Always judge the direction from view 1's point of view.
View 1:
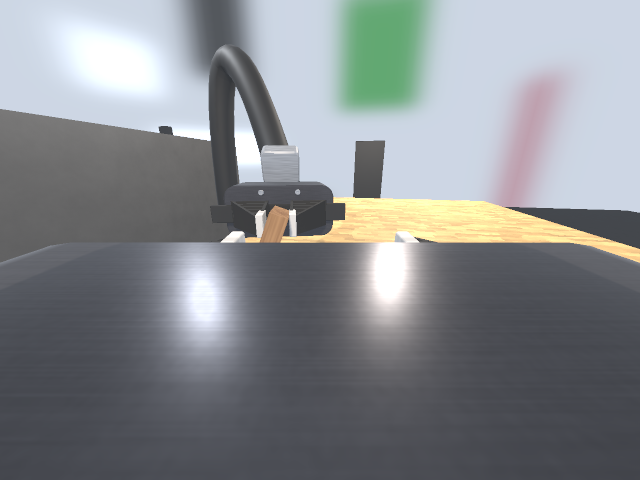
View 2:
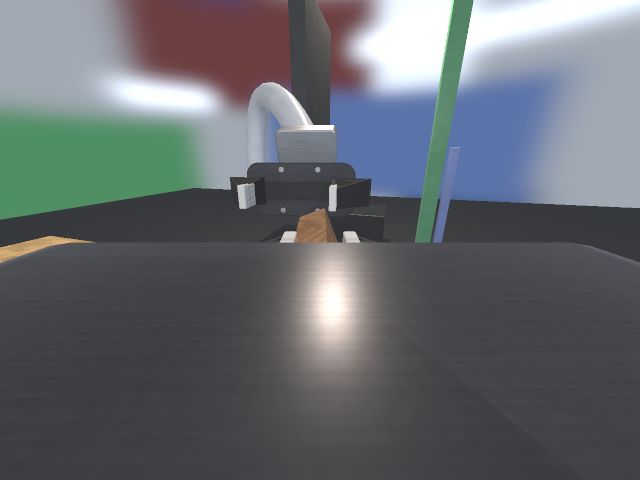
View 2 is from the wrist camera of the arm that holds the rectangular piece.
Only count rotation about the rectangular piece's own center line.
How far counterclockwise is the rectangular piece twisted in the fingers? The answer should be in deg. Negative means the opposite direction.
-21
